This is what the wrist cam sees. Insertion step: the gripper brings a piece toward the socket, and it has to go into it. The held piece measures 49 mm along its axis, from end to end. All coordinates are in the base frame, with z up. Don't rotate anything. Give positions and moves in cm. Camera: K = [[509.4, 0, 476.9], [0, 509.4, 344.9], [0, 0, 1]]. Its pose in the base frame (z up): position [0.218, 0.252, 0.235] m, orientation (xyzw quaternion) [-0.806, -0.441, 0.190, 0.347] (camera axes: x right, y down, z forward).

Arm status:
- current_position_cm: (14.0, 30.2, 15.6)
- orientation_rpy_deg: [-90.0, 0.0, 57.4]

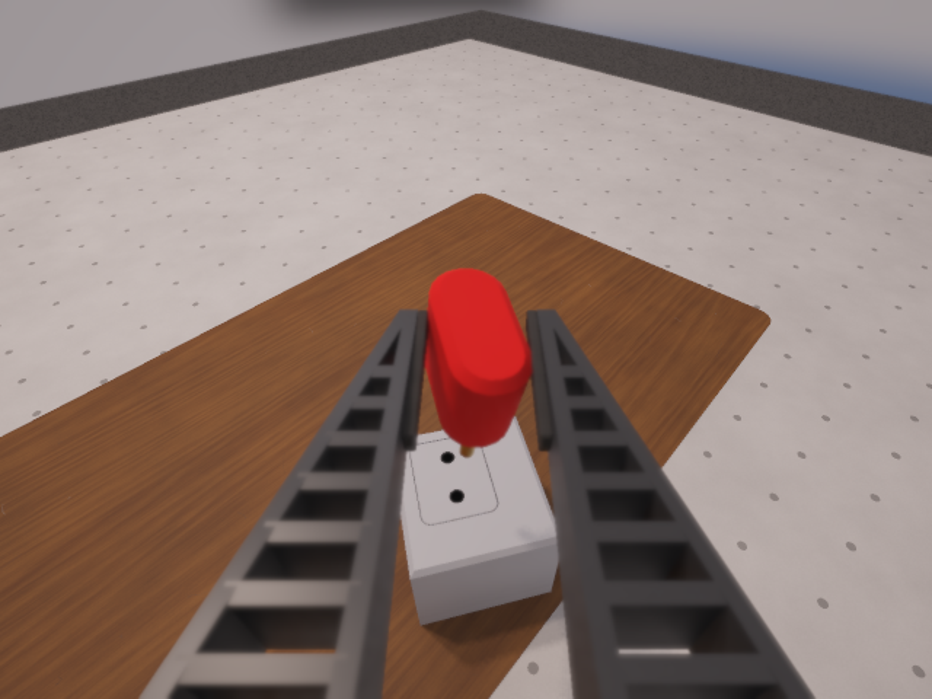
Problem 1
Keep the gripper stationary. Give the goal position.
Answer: (14.0, 30.2, 15.6)
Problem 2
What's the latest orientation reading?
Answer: [-90.0, 0.0, 57.4]
